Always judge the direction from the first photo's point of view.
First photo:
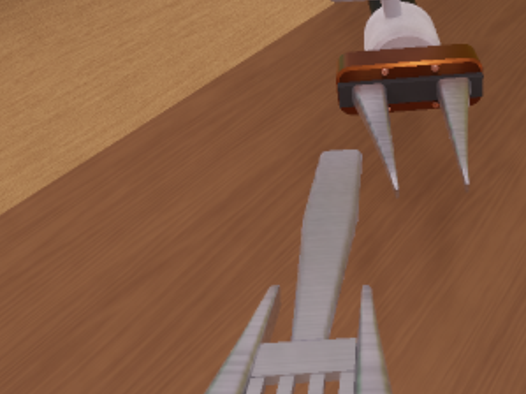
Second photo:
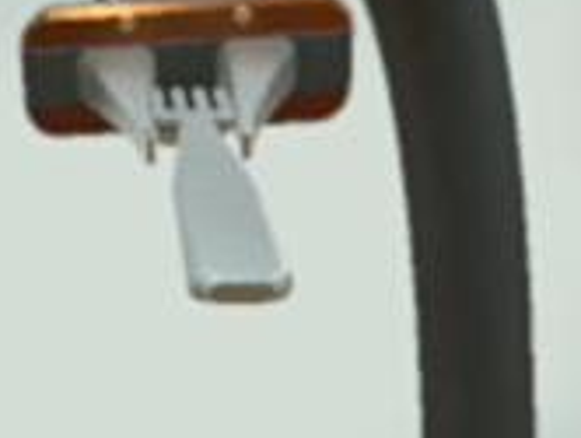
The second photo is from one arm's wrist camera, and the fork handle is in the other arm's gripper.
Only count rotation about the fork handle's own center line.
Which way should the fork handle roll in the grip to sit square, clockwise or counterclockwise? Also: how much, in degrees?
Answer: clockwise, 3°
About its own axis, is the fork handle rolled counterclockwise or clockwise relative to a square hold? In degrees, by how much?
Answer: counterclockwise, 3°
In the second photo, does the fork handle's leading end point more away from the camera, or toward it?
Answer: toward
